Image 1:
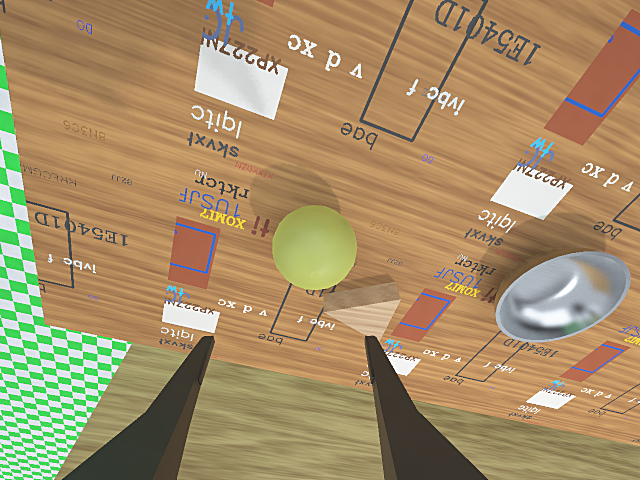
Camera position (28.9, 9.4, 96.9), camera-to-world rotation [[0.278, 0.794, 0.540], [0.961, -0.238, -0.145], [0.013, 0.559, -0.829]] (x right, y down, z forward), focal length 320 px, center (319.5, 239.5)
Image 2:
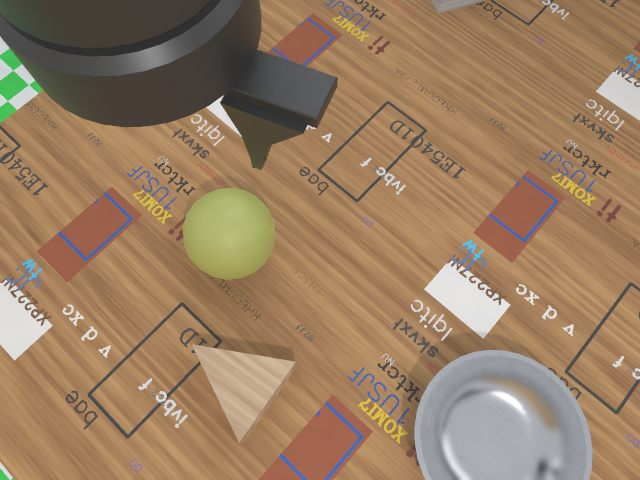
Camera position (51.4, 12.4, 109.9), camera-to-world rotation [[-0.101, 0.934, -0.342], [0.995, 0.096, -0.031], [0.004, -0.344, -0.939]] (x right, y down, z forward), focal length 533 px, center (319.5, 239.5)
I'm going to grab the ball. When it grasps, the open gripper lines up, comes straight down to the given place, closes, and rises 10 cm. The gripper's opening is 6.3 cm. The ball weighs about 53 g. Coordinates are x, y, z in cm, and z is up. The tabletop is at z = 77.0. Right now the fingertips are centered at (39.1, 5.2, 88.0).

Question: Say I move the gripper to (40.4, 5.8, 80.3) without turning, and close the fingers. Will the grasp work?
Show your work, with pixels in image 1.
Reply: Open fingertips: (263, 251) and (362, 251)
Their height above the table: 3.3 cm
Way in: clear.
The fingers overlap it by 2.2 cm from their tips.
Width at the pads: 5.3 cm
Once gripped, the pads press on it about 10° from head-on.
Weight: about 53 g
Center of mass: (314, 247), 0.1 cm horizontally from the middle of where it's gripped
The pads can hold that.
Answer: Yes.

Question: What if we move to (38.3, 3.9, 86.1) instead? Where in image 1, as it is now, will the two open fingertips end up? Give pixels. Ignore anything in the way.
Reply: (191, 299) and (328, 299)

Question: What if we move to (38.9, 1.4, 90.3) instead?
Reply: (101, 404) and (270, 403)

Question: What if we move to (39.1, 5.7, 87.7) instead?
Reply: (226, 329) and (374, 329)

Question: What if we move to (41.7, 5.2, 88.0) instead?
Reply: (240, 373) and (375, 373)
